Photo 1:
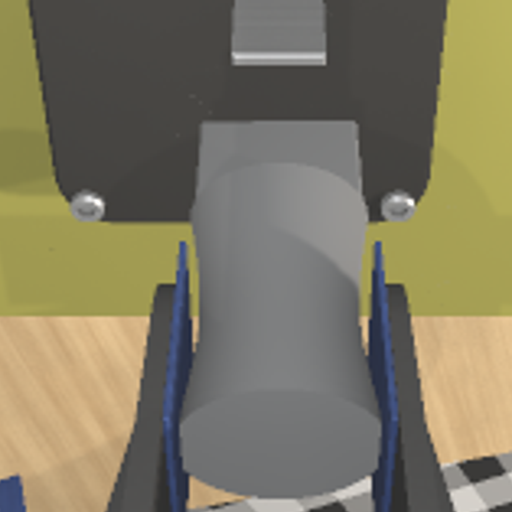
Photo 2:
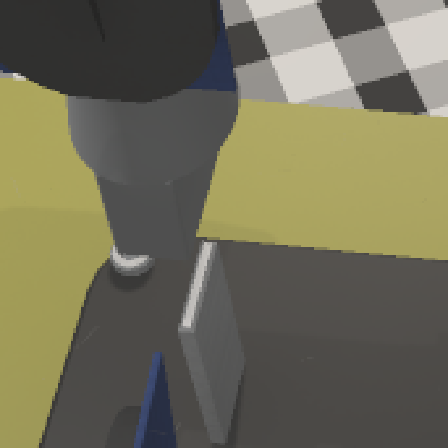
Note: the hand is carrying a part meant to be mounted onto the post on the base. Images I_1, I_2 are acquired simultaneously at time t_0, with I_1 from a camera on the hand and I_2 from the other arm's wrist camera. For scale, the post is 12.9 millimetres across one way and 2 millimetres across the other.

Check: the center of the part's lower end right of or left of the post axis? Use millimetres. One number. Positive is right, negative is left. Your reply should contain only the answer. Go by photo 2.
0.1
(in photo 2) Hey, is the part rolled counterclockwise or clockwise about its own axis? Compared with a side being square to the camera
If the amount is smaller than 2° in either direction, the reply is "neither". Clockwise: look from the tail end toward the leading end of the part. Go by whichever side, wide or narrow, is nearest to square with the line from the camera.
clockwise
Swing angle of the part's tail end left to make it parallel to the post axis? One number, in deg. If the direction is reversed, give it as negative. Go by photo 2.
1.4
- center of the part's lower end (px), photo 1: [278, 145]
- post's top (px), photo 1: [278, 61]
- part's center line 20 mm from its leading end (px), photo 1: [279, 258]
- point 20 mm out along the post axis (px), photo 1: [278, 151]
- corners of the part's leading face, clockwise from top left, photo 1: [201, 120], [356, 119], [354, 169], [203, 170]
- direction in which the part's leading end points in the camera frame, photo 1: [0.00, -0.65, 0.76]
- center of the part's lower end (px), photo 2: [173, 188]
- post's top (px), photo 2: [197, 283]
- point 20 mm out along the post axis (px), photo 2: [170, 180]
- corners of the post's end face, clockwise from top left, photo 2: [204, 242], [212, 243], [190, 326], [182, 325]
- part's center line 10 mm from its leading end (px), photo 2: [160, 129]
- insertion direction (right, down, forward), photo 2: [0.02, 0.56, 0.83]
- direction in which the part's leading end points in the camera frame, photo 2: [-0.01, 0.57, 0.82]
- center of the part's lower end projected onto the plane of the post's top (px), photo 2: [198, 283]
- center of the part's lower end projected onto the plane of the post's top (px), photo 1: [279, 62]
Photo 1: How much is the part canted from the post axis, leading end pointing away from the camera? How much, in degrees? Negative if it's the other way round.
-1.5
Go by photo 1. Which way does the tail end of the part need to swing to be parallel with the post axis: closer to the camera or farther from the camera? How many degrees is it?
1.5° closer
